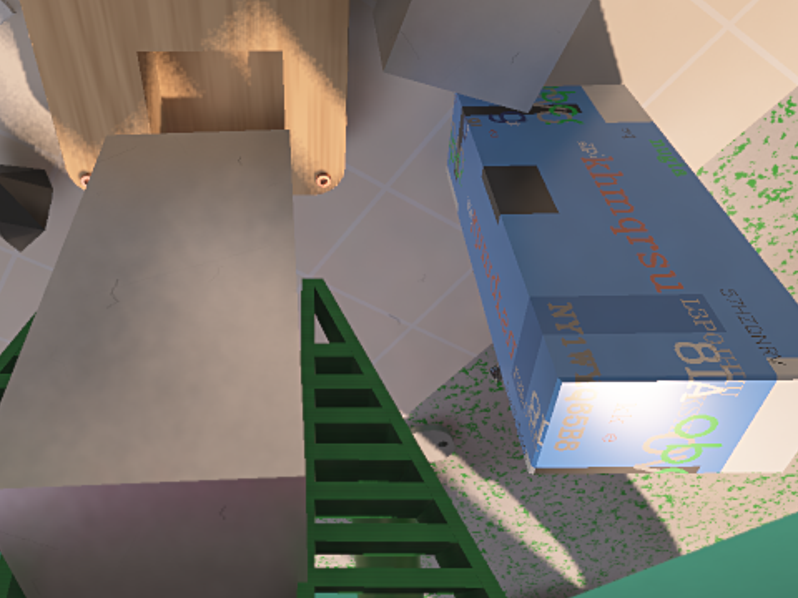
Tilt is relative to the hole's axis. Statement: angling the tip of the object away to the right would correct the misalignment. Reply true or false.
true
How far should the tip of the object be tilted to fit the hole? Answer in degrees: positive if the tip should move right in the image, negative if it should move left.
+3°
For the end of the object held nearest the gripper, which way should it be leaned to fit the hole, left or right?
left
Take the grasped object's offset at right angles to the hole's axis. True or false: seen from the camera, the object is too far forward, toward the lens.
True
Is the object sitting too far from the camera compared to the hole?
No
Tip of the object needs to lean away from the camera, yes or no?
No
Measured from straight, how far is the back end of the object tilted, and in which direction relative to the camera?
2°, toward the camera
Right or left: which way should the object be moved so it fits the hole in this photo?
left
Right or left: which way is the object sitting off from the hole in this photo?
right
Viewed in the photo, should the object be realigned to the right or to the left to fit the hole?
Left
